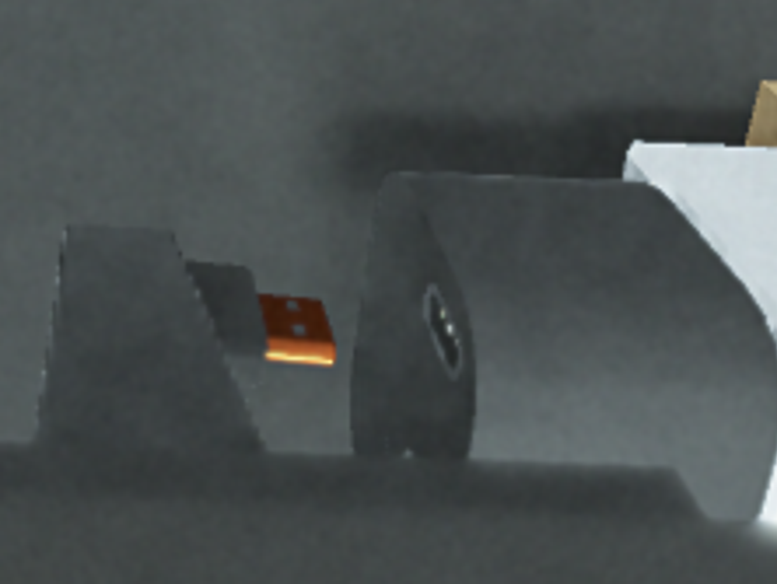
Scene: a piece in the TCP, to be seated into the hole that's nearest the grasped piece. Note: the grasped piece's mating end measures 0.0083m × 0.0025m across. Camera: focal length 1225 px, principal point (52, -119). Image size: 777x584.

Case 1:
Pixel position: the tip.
(327, 331)

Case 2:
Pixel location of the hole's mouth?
(443, 330)

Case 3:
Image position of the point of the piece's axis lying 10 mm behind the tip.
(225, 321)

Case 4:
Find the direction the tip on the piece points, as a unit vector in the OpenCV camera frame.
[0.99, 0.10, 0.02]

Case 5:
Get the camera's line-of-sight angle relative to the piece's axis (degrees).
75

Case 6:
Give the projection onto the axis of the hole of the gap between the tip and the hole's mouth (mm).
10.7

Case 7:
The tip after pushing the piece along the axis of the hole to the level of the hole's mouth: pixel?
(436, 335)

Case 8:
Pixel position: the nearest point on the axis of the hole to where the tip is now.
(332, 326)

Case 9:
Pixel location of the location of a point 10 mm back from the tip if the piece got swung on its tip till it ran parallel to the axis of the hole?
(225, 327)

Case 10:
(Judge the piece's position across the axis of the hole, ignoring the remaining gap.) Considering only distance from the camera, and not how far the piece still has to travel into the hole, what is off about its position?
It is too far from the camera

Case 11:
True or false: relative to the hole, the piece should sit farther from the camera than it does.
False

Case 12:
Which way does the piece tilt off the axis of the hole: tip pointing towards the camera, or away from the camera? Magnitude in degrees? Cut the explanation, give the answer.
1° away

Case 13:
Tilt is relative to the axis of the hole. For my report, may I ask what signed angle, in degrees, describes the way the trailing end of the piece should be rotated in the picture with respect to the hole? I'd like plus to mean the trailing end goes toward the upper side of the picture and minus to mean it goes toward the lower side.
-3°

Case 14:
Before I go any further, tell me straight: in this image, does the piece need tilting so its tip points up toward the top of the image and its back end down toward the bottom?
Yes
